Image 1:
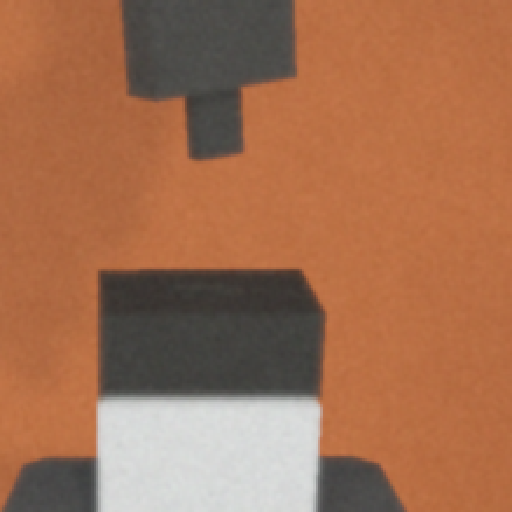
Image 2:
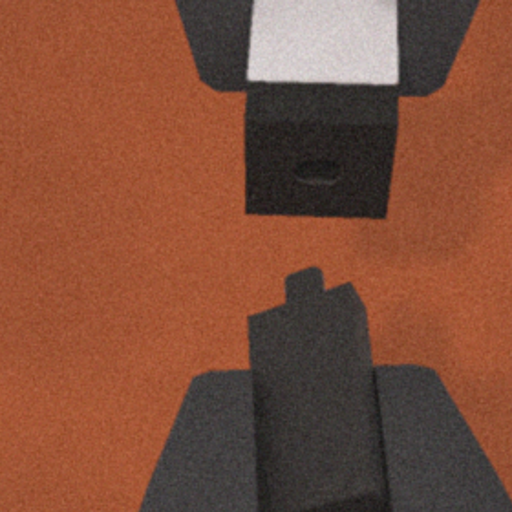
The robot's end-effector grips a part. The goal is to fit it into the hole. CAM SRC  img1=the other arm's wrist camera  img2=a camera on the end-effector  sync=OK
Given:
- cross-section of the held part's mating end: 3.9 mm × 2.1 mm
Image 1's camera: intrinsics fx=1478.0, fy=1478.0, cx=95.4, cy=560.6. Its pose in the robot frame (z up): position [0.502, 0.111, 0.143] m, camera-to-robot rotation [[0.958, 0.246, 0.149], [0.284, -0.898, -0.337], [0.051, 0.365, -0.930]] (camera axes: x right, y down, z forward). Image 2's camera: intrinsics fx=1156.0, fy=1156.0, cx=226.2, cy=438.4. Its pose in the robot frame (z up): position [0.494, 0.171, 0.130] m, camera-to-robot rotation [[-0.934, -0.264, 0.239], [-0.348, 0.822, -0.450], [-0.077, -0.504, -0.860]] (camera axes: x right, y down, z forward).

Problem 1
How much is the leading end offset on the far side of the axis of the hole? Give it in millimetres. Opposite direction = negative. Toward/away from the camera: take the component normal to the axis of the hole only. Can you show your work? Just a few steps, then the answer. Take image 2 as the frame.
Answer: Image 2: leading end at (303, 276), hole at (318, 172)
Image 1: leading end at (216, 155), hole at (205, 290)
Let g be the gap along the axis, d the offset away from image 2's camera, and s the offset to the right in image 2
s ≈ -1.0 mm
In image 2 it looks 10.0 mm out along the axis: 0.7 g + 0.71 d = 10.0
In image 1 it looks 9.1 mm out along the axis: 0.97 g + 0.23 d - 0.02 s = 9.1
Solving: g = 7.9 mm, d = 6.3 mm
Final answer: +6.3
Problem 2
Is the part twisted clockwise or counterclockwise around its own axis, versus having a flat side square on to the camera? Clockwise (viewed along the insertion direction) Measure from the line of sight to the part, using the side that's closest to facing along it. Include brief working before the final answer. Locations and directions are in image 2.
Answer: Across its leading end, its midline runs from (285, 282) to (322, 270)
Square to the camera, that would run from (283, 278) to (323, 274)
So it's rolled about 20° counterclockwise
Final answer: counterclockwise
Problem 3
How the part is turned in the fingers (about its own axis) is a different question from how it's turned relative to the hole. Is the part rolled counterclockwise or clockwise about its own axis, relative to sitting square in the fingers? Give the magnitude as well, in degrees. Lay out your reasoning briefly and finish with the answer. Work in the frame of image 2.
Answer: Across its leading end, its midline runs from (285, 282) to (322, 270)
Square in the fingers, that would run from (283, 277) to (323, 275)
So it's rolled about 25° counterclockwise
Final answer: counterclockwise, 25 degrees
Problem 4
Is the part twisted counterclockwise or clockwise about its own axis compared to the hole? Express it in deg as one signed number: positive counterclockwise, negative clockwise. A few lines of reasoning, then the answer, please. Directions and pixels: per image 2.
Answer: Across its leading end, its midline runs from (285, 282) to (322, 270)
Matched to the hole, that would run from (283, 277) to (323, 275)
So it's rolled about 25° counterclockwise
Final answer: +25
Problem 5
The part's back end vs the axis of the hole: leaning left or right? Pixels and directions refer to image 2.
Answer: right
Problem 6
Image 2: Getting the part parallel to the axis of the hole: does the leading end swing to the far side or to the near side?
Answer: near side
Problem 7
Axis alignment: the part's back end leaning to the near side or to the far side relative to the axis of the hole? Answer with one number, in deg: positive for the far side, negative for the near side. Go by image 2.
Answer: -2
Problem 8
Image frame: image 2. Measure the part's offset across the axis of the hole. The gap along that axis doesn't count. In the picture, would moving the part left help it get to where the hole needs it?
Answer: No
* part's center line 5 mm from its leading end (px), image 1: (212, 79)
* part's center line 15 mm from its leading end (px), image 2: (313, 399)
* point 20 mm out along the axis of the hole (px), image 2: (312, 335)
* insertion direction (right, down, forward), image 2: [0.07, -0.84, 0.54]
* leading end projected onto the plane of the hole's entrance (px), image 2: (306, 217)
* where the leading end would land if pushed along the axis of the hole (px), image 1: (213, 268)
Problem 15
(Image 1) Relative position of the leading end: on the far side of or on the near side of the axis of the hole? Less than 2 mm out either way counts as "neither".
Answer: far side
